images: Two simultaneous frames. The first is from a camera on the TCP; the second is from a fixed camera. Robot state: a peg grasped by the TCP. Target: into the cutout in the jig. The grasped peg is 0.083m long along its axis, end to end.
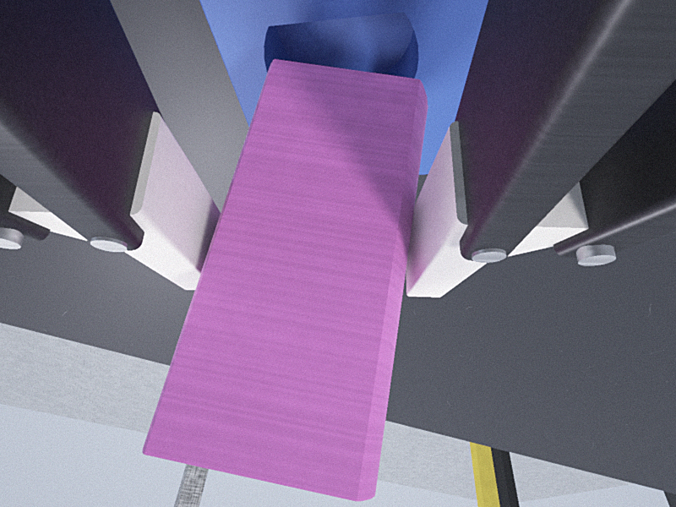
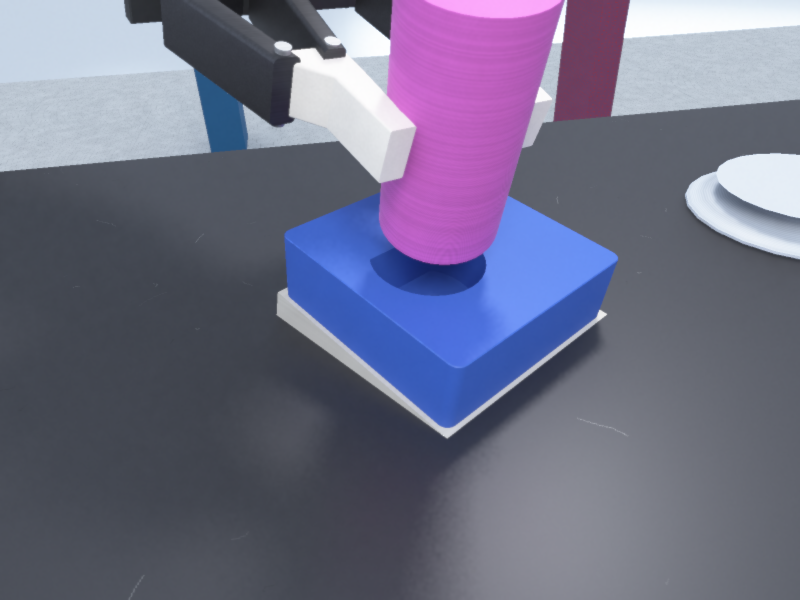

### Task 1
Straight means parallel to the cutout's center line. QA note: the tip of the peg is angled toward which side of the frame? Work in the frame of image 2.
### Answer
Left
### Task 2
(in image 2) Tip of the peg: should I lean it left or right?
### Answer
Right.
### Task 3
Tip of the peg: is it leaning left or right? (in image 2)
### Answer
Left.
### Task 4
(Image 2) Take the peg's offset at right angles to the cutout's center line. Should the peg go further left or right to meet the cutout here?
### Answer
left
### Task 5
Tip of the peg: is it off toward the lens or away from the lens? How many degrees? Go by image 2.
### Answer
Away from the lens, 13°
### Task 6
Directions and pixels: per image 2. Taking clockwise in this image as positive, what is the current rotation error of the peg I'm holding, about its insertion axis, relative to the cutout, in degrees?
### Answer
+8°
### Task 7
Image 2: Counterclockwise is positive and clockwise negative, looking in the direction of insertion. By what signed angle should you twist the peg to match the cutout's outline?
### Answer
+8°
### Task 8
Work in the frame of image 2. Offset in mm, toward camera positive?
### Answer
-1.0 mm
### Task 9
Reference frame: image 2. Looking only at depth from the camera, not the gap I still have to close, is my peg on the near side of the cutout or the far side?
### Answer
It's on the far side.
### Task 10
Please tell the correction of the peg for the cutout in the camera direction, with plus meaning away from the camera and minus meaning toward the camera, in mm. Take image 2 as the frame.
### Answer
-1.0 mm
